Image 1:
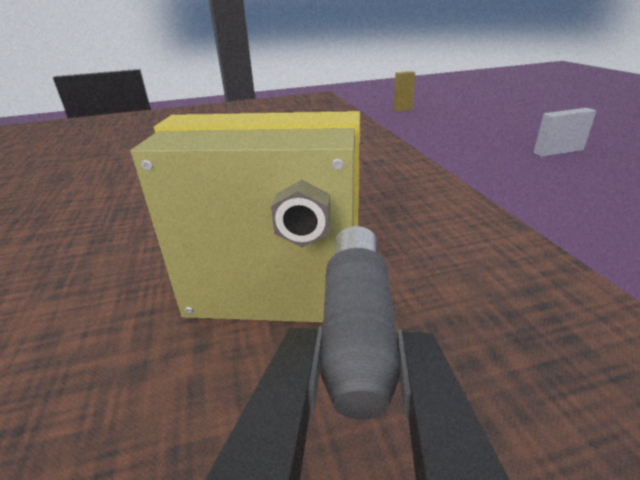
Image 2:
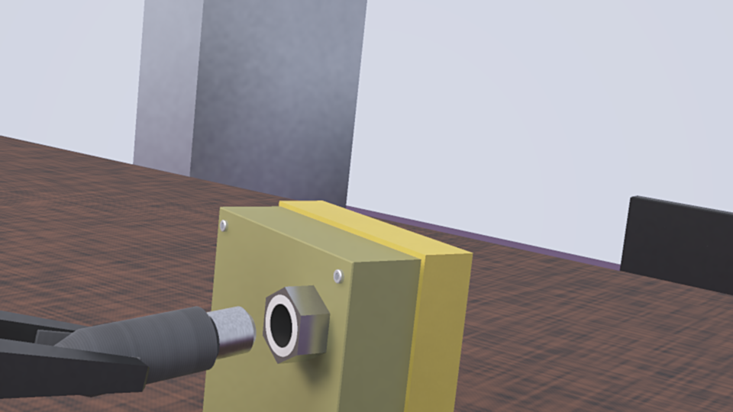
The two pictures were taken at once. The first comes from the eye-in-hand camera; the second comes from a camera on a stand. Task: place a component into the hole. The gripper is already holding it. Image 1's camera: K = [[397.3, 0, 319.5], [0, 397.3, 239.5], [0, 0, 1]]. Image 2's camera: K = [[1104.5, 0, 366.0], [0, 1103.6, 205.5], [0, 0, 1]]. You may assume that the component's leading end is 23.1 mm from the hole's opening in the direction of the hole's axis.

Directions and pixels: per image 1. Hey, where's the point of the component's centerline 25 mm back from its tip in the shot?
(357, 300)
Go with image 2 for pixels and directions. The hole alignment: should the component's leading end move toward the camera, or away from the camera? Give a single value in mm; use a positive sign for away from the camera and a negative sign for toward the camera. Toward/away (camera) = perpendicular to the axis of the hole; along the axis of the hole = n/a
21.6
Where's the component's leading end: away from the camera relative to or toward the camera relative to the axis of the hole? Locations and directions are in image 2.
Toward
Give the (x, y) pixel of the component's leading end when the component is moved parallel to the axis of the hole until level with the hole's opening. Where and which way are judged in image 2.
(320, 322)
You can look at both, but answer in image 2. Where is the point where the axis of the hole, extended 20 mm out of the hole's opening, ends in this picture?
(220, 330)
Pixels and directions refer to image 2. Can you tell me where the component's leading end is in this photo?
(247, 328)
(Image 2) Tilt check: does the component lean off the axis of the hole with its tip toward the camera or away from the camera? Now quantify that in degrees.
0.3 degrees away
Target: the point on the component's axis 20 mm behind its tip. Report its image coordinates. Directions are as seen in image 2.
(180, 342)
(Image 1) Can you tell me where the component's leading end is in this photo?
(355, 239)
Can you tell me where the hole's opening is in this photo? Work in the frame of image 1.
(300, 220)
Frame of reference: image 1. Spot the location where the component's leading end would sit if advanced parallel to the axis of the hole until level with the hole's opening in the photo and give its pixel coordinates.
(356, 204)
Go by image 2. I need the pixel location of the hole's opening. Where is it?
(281, 325)
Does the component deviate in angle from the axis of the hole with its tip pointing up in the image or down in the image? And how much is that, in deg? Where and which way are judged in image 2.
6.6 degrees up
